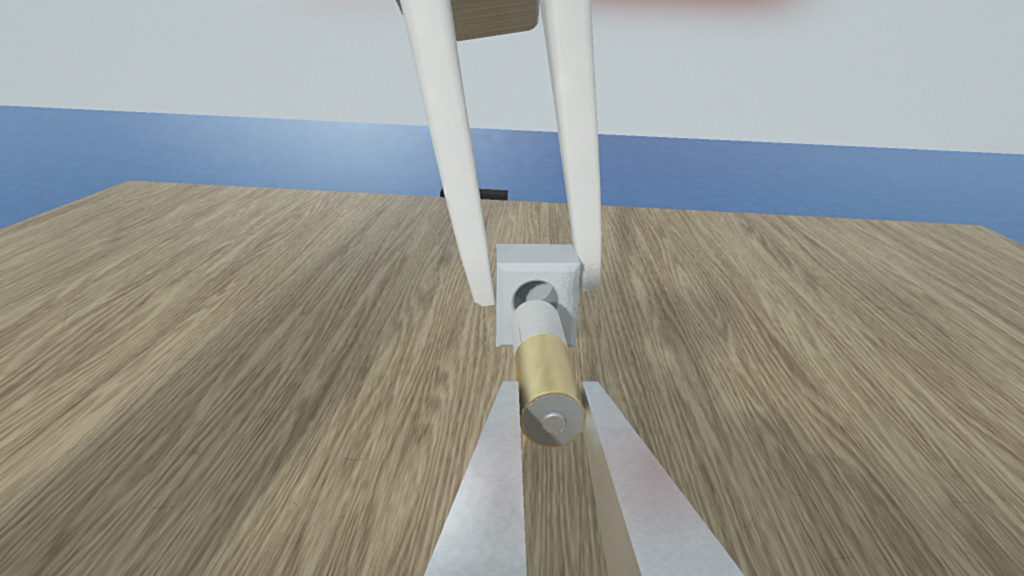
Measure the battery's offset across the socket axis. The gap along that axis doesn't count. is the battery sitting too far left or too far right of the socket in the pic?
too far left
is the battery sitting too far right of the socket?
no
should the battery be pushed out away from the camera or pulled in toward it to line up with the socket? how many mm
pushed out away from the camera, 2.7 mm
